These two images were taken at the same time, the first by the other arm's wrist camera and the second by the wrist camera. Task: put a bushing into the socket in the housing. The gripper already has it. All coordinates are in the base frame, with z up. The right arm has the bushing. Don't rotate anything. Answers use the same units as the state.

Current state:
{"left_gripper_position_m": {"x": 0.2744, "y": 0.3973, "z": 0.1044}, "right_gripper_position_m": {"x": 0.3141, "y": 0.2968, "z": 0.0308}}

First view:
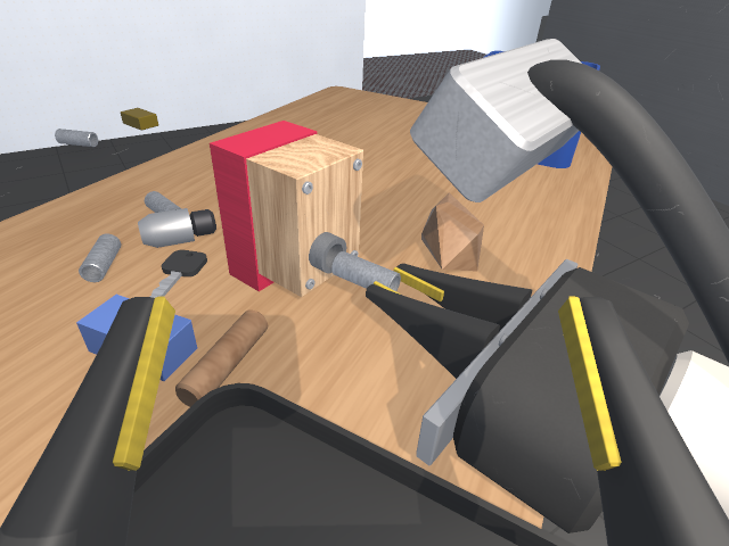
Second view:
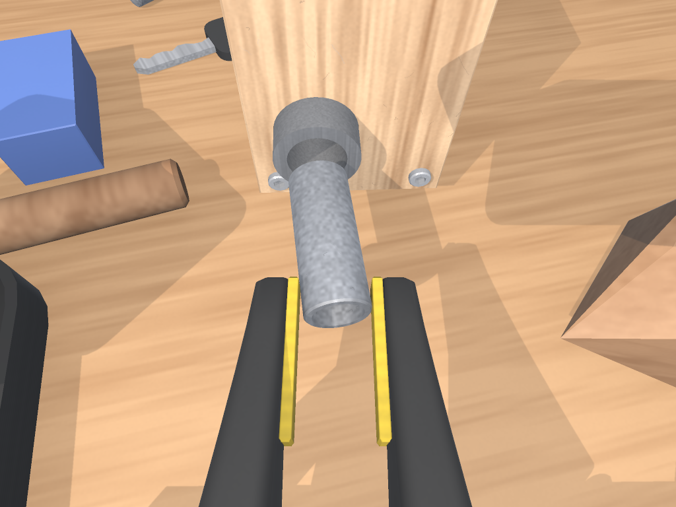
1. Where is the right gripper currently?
{"x": 0.3141, "y": 0.2968, "z": 0.0308}
